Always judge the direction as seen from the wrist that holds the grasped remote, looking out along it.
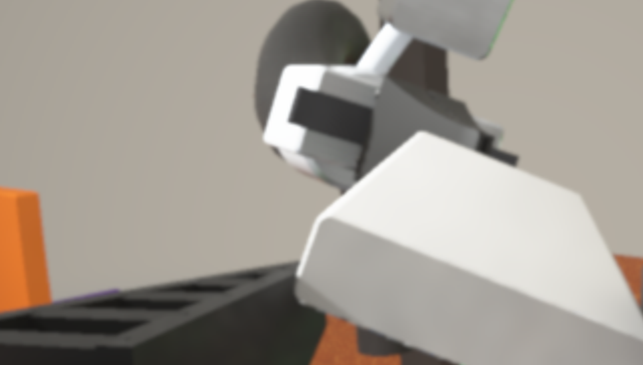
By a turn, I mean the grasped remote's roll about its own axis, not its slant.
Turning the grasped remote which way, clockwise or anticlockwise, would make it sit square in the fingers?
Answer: Anticlockwise
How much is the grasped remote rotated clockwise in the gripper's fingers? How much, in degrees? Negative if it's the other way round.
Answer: 21.4
